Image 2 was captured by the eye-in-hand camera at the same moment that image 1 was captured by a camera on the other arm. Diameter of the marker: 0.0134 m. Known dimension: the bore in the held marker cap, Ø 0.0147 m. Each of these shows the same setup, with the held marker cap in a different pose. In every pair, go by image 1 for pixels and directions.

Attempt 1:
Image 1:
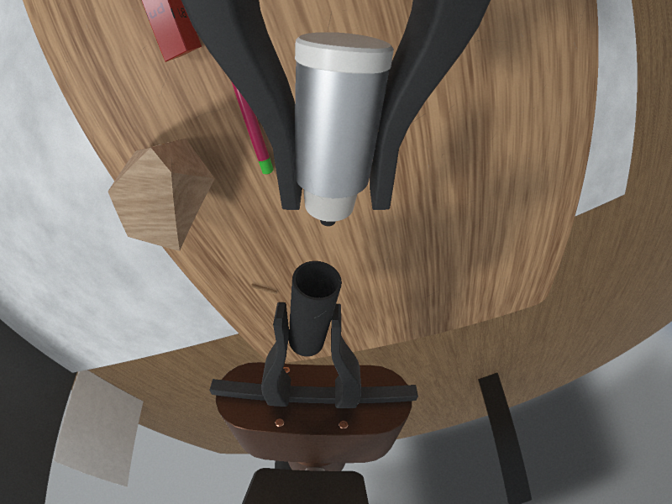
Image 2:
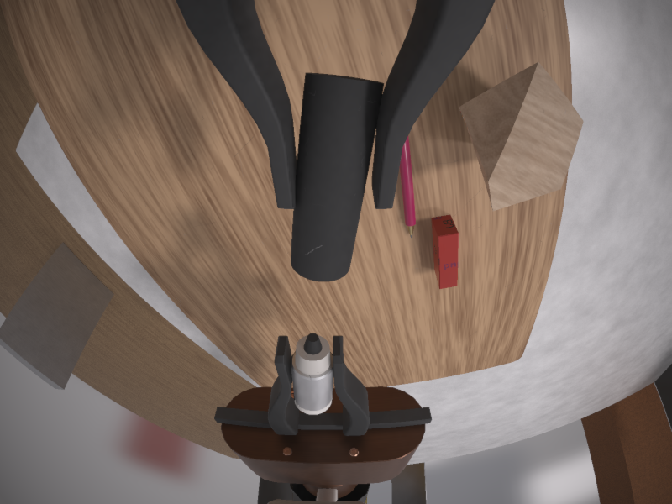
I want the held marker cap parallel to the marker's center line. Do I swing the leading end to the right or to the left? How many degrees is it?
left, 4°
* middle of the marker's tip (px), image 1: (327, 220)
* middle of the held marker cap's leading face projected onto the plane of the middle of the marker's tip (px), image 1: (321, 214)
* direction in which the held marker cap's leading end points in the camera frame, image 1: [0.15, -0.65, -0.74]

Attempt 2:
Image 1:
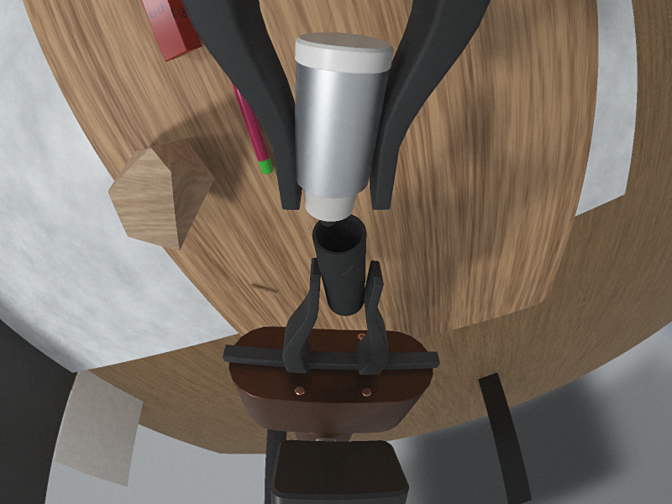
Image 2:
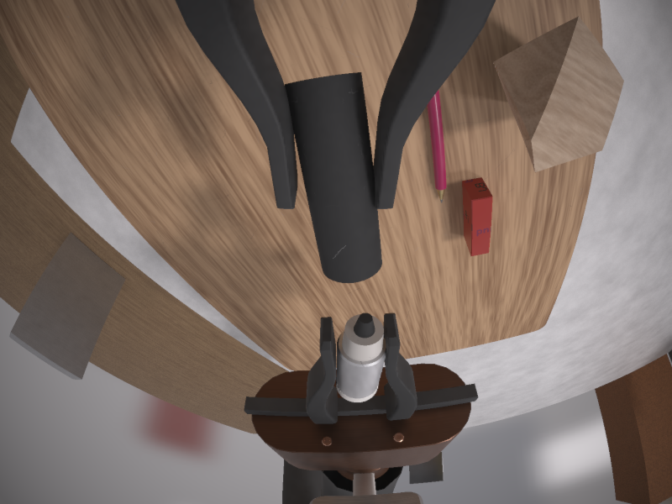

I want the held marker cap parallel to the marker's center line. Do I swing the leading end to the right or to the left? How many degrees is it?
right, 8°
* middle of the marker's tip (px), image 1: (327, 220)
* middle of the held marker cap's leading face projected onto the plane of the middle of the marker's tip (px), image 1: (343, 200)
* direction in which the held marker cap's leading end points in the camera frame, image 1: [-0.07, -0.54, -0.84]

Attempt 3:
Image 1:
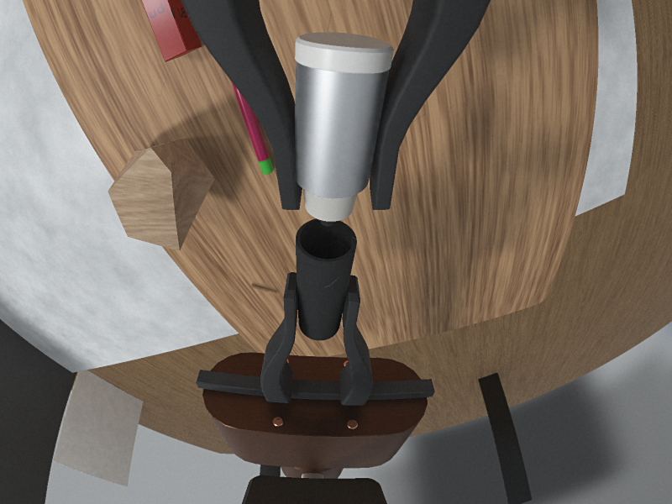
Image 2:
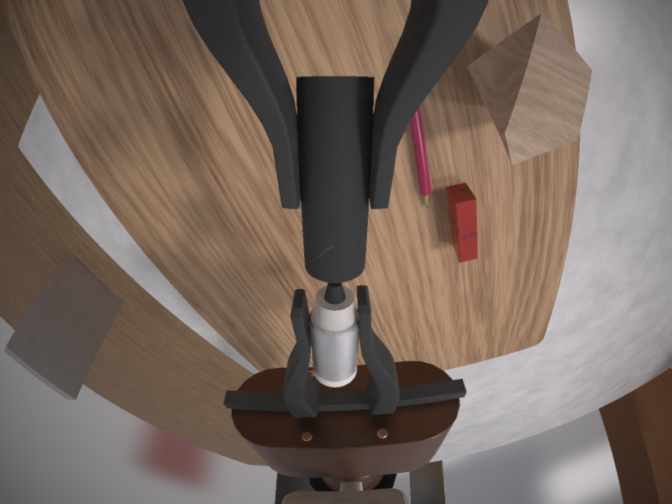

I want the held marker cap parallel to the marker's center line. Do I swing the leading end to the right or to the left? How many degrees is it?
0°
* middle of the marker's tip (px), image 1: (327, 220)
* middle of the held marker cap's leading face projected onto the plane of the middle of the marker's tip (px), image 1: (327, 220)
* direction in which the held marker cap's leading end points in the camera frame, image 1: [0.08, -0.64, -0.76]
